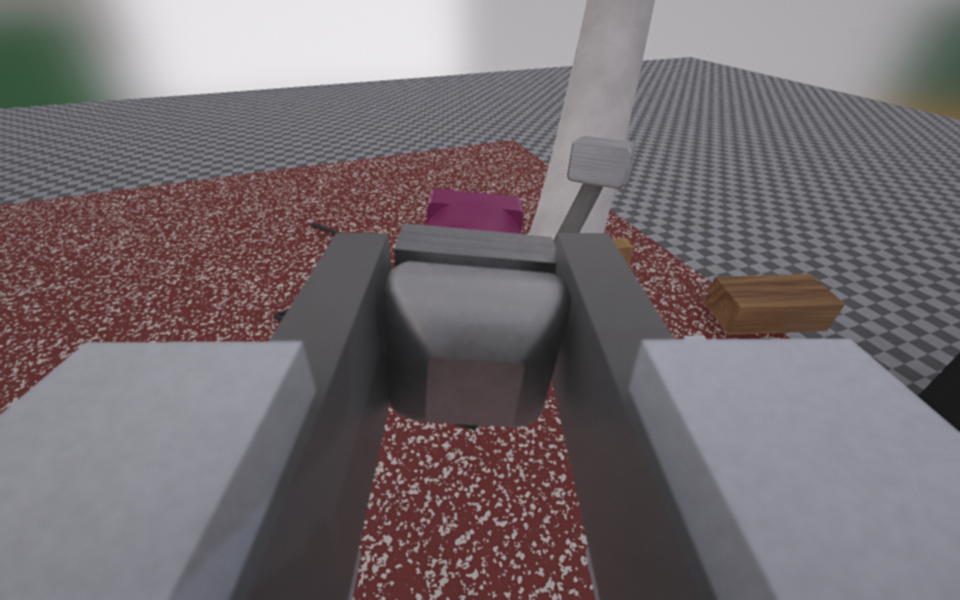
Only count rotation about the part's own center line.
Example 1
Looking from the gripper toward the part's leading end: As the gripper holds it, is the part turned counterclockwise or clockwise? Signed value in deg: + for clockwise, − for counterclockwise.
6

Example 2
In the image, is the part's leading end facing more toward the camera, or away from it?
away

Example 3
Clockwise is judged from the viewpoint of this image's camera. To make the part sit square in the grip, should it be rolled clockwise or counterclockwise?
counterclockwise
